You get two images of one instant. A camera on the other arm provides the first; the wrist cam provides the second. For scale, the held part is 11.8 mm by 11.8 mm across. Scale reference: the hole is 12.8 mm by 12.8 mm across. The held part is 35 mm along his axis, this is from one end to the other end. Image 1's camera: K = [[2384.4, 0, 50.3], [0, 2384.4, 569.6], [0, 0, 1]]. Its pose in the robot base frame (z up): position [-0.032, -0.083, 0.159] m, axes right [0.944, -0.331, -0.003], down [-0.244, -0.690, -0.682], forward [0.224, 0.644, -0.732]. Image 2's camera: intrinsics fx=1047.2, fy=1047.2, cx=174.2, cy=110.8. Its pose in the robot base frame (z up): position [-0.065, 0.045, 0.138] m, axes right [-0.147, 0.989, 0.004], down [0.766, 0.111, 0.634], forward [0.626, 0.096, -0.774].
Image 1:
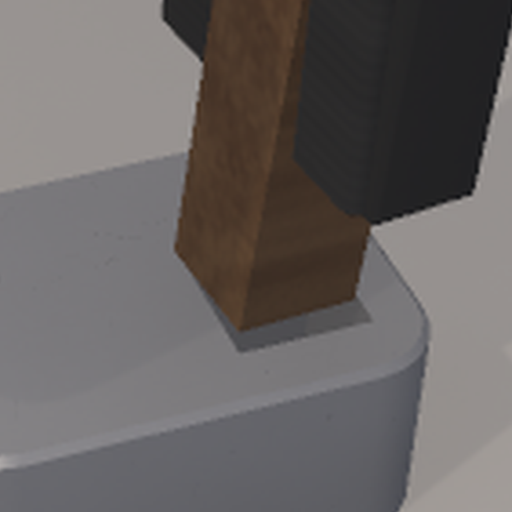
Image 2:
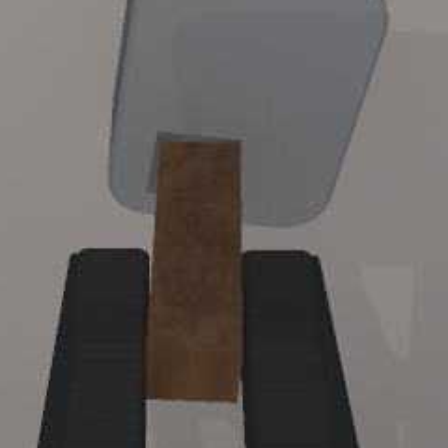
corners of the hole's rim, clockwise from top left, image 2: (157, 131), (242, 140), (227, 201), (146, 193)
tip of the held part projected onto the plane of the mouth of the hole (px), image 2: (198, 161)
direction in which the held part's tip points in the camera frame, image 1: [-0.08, 0.68, 0.73]

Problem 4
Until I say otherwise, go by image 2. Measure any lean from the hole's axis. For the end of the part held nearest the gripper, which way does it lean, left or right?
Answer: left

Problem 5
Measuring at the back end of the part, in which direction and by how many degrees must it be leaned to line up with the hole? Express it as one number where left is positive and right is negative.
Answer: -3°

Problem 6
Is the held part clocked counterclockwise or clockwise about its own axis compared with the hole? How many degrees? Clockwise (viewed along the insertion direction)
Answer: 8° counterclockwise

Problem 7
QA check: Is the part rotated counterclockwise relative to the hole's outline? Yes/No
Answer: Yes

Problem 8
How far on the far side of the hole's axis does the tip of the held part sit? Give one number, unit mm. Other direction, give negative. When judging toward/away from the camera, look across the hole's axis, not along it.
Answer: -1.1
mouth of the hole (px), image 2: (193, 167)
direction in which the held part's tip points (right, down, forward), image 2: [0.04, -0.69, 0.72]
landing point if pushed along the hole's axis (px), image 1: (262, 290)

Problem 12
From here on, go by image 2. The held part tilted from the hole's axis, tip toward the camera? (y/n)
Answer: yes
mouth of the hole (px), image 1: (278, 292)

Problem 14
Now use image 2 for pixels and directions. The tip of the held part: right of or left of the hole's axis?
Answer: right

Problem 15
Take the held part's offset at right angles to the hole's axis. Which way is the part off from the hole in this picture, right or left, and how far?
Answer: Right, 0.9 mm
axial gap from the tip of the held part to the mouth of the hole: 1.8 mm
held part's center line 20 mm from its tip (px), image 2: (196, 277)
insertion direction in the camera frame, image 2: [0.00, -0.63, 0.77]
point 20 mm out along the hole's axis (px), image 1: (294, 107)
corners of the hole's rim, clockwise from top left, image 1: (185, 264), (315, 234), (373, 321), (239, 353)
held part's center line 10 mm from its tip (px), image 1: (281, 185)
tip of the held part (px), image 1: (263, 275)
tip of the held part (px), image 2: (199, 169)

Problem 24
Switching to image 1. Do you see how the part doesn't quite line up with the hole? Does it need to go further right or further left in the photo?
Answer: It needs to go further right.

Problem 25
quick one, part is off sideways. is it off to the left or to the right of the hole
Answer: to the left
